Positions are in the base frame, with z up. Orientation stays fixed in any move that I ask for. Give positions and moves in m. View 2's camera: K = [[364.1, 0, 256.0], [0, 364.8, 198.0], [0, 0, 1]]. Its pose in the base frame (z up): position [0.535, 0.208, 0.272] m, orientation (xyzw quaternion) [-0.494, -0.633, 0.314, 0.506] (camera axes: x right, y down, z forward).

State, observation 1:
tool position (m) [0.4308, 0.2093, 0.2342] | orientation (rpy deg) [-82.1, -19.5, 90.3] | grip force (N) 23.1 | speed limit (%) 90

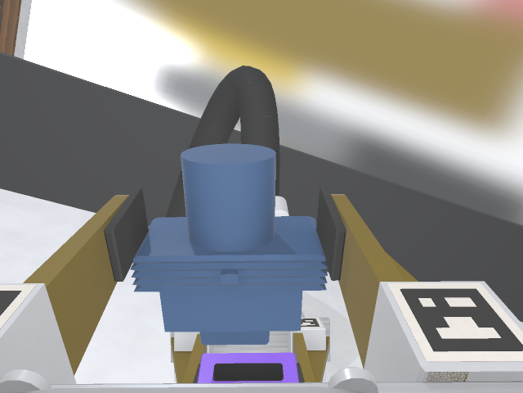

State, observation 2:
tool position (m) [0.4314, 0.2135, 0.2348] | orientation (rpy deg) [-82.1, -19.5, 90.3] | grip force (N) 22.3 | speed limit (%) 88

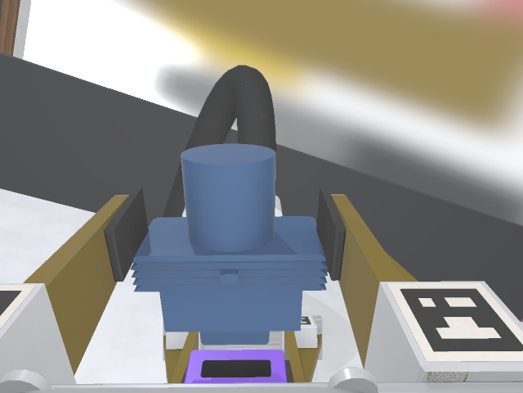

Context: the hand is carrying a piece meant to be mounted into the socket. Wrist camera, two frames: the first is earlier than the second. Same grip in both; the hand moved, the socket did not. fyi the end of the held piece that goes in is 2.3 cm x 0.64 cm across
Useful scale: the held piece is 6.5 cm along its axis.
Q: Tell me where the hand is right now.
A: [0.4314, 0.2135, 0.2348]

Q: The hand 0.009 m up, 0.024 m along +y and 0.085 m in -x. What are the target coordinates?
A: [0.3464, 0.2375, 0.2438]

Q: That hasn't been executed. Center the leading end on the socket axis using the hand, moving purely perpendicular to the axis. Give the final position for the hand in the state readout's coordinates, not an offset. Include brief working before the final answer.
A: Now at [0.4314, 0.2135, 0.2348]
Move by [0.0035, 0.0003, -0.0002]
x: 0.4314 + 0.0035 = 0.4349
y: 0.2135 + 0.0003 = 0.2138
z: 0.2348 - 0.0002 = 0.2346
=> [0.4349, 0.2138, 0.2346]

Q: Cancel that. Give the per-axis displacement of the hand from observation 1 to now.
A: [0.0006, 0.0042, 0.0006]
